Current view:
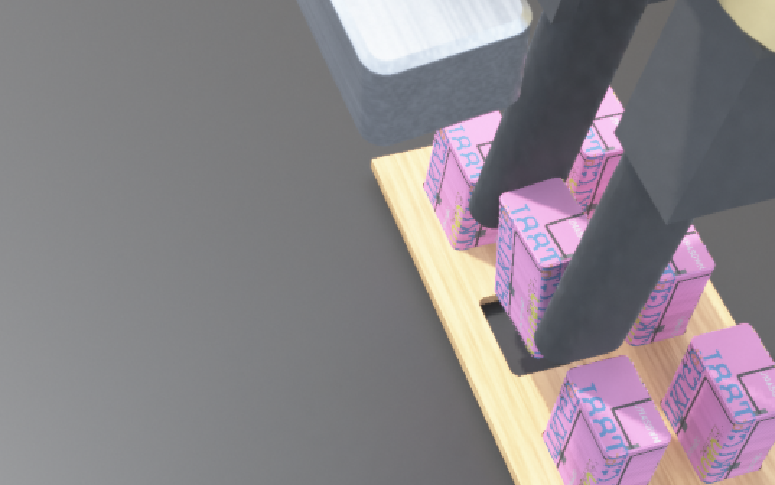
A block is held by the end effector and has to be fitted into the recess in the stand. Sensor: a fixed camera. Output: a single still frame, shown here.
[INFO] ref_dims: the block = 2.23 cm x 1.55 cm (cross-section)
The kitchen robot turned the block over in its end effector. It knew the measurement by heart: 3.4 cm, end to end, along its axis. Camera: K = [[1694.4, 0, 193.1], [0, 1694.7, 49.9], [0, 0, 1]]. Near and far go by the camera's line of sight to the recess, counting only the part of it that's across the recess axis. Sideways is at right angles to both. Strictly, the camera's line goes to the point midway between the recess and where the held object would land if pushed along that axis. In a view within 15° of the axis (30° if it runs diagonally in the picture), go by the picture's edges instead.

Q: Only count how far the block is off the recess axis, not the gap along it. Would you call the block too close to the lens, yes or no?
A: Yes
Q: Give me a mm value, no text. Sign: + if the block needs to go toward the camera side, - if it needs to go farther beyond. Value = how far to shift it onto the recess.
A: -6.1
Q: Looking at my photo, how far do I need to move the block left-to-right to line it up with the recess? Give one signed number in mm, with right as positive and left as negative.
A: -2.7 mm
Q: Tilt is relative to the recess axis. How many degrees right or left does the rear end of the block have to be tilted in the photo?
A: 7.8° right.
